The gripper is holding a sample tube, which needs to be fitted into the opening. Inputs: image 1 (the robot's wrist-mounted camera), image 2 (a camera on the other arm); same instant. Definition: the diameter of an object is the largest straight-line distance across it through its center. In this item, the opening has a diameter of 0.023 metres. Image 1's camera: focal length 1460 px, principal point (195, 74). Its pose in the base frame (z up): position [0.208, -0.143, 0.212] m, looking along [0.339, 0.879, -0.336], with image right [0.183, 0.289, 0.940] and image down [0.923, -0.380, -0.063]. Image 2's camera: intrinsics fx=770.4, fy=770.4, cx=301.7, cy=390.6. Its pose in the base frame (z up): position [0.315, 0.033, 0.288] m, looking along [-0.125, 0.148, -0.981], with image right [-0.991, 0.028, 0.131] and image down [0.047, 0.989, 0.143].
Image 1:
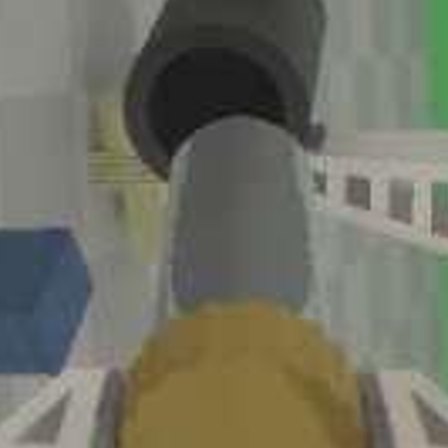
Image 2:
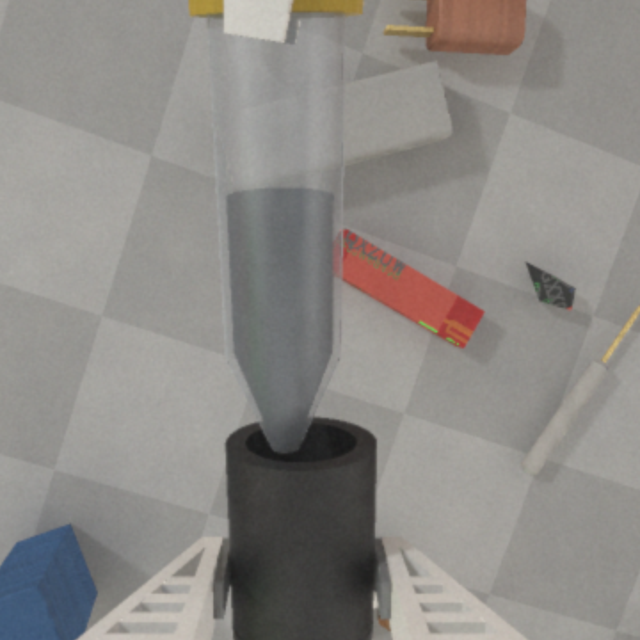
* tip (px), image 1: (240, 131)
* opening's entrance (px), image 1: (215, 112)
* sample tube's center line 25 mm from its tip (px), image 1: (240, 199)
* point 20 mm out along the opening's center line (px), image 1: (198, 164)
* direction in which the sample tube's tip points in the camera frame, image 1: [0.03, -0.37, 0.93]
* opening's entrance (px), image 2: (301, 441)
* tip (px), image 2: (285, 446)
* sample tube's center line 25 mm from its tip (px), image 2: (283, 328)
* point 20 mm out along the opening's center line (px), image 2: (300, 346)
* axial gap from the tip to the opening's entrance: 0.5 mm
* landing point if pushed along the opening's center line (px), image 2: (285, 448)
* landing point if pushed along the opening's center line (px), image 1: (241, 130)

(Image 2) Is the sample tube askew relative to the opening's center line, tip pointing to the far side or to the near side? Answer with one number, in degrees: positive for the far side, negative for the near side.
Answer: +7

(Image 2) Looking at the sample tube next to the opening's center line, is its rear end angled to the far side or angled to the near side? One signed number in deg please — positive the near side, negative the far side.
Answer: +7

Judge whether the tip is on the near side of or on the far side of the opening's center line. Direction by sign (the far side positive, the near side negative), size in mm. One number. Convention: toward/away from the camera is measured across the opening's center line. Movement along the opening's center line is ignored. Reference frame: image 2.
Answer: -4.1

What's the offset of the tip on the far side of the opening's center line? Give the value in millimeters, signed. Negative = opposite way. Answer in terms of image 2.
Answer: -4.1

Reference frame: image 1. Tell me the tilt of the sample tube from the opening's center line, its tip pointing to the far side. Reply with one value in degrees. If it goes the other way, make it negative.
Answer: +2

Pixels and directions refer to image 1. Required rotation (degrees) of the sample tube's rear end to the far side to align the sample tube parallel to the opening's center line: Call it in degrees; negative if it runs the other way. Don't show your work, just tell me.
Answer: +2
